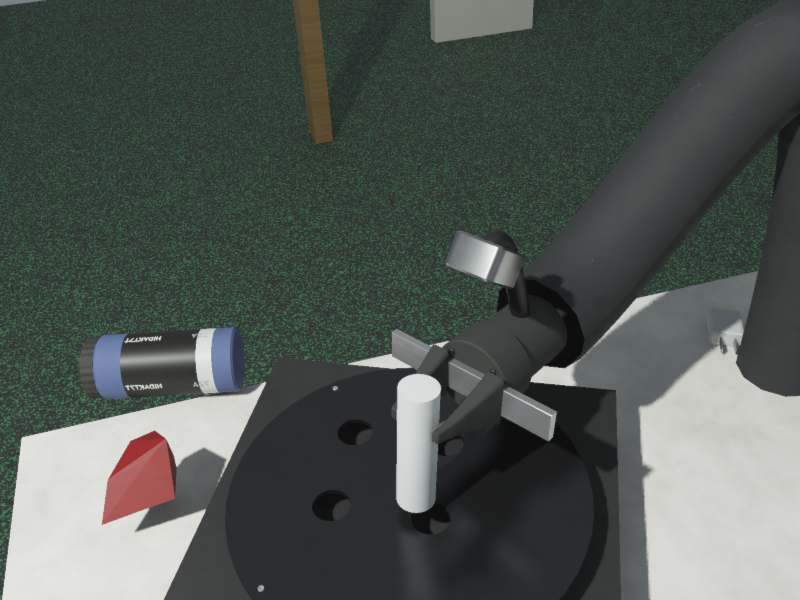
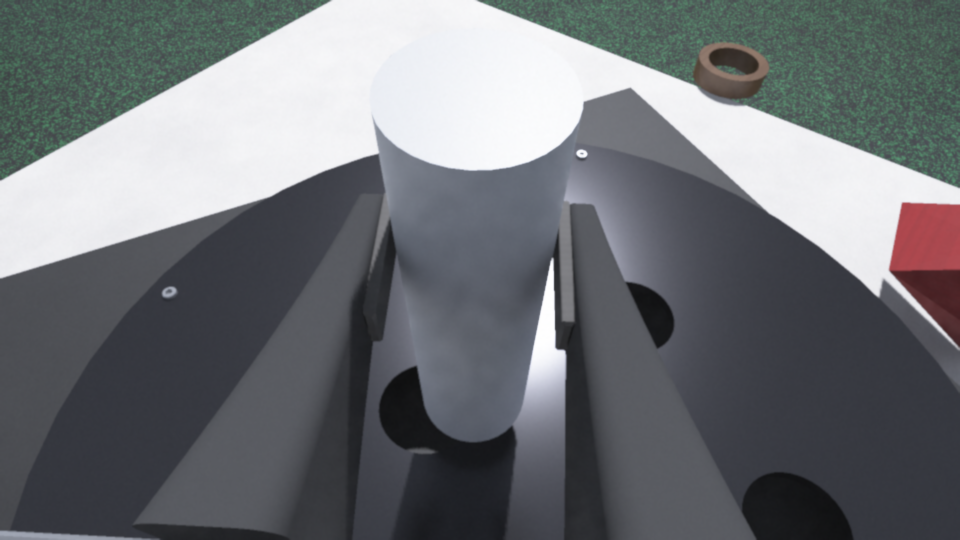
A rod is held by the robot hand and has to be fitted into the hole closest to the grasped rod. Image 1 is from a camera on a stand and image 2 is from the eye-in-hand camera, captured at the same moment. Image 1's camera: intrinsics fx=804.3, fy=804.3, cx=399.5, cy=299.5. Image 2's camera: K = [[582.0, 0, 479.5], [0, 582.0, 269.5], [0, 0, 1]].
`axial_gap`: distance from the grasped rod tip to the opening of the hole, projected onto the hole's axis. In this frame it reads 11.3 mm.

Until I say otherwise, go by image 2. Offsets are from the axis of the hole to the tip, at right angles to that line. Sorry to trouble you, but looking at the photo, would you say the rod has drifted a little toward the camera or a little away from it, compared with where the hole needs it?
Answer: toward
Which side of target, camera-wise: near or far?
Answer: Near.
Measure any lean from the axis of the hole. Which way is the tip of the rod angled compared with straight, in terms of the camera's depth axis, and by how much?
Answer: Away from the camera, 4°
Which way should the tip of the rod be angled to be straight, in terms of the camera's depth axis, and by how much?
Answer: Toward the camera, 4°
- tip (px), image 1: (415,497)
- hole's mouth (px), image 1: (430,518)
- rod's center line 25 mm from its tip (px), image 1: (416,471)
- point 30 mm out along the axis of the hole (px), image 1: (429,489)
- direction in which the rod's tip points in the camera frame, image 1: [-0.01, 0.83, 0.56]
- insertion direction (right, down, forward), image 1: [0.05, 0.80, 0.60]
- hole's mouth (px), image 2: (427,406)
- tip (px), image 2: (473,391)
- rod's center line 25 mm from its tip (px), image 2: (474,349)
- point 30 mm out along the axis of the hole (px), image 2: (421,351)
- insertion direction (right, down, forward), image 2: [-0.02, 0.62, 0.79]
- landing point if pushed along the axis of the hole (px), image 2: (472,410)
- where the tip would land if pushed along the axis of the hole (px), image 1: (416,508)
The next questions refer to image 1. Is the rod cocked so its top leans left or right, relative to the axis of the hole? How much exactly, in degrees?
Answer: 3 deg right
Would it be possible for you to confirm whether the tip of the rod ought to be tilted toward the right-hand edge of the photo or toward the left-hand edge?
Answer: It ought to be tilted toward the right-hand edge.
